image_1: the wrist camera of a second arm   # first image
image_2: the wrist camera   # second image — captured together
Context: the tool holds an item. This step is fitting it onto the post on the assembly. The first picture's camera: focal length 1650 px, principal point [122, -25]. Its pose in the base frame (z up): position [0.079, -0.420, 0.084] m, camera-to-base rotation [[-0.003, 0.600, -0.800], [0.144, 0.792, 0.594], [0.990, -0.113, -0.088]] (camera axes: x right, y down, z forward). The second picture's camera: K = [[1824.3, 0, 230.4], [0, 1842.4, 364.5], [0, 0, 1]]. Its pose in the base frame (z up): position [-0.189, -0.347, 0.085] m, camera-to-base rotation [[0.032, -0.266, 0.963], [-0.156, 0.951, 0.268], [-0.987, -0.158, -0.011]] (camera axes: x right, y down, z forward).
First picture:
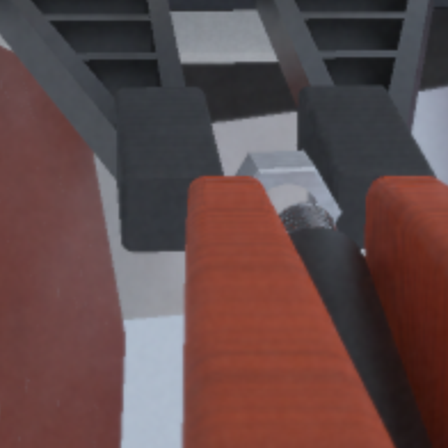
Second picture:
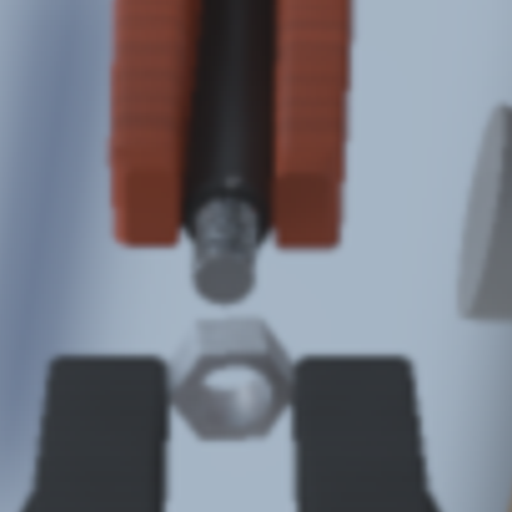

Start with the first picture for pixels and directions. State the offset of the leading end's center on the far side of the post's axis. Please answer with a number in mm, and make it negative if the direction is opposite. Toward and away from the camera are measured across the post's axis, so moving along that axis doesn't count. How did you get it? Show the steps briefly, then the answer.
The first picture: leading end at [286, 216], post at [303, 231]
The second picture: leading end at [228, 359], post at [223, 281]
Let g be the gap along the axis, d the offset away from the first picture's camera, and s the offset to the right in the first picture
s ≈ -1.2 mm
In the first picture it looks 1.8 mm out along the axis: 0.39 g - 0.92 d - 0.01 s = 1.8
In the second picture it looks 6.8 mm out along the axis: 0.59 g + 0.79 d - 0.17 s = 6.8
Solving: g = 8.8 mm, d = 1.8 mm
=> +1.8

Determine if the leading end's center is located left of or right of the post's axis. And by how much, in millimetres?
1.2 mm left

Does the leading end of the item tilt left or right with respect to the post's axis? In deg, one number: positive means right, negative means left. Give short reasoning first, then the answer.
Leading end at [286, 216]
10 mm back along its center line: [265, 179]
If it were straight, that would be at [276, 179]
The difference has a component of 11.3 px left
At about 9.78 px/mm, that's 11.3 / 9.78 = 1.2 mm
Its rear end leans asin(1.2 / 10) = 7° that way, so its leading end points right
=> +7
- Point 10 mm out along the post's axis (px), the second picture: [219, 350]
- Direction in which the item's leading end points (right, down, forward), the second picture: [-0.09, -0.63, 0.78]
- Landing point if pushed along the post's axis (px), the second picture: [231, 299]
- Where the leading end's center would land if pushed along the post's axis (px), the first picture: [295, 252]
